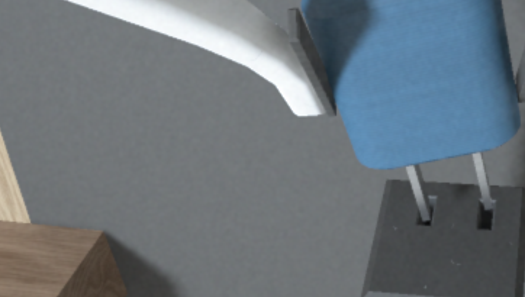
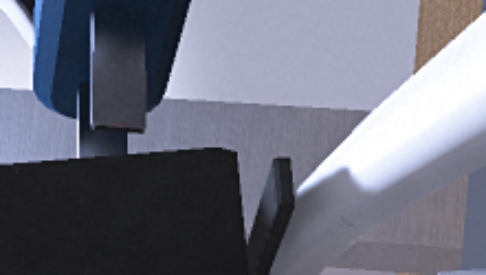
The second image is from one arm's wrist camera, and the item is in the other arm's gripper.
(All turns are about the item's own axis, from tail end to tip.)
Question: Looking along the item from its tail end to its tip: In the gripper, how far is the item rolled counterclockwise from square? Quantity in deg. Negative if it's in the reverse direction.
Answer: -0.4
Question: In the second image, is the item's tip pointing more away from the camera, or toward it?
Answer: toward
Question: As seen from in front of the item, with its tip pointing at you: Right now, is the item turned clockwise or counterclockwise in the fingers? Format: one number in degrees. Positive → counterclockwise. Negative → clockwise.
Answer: 0.4
